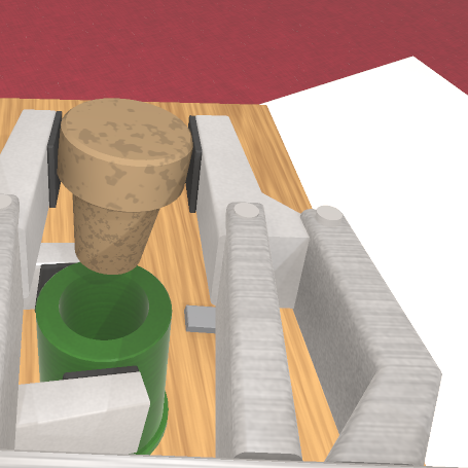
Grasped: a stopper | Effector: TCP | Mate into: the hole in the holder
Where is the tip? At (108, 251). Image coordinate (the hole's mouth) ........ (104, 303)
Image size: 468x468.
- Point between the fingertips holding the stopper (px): (124, 142)
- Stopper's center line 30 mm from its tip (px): (123, 155)
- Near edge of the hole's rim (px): (103, 340)
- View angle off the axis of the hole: 44 deg
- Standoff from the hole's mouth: 8 mm
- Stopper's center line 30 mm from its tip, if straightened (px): (109, 155)
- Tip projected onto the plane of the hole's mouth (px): (107, 272)
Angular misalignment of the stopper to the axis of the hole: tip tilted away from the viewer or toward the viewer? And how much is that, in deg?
0 deg
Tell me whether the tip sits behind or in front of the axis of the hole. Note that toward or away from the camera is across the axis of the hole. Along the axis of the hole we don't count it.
Behind
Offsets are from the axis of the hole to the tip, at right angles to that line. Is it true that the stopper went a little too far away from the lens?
Yes
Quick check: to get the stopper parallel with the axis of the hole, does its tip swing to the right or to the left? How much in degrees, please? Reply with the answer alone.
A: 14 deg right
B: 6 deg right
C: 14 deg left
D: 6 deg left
B
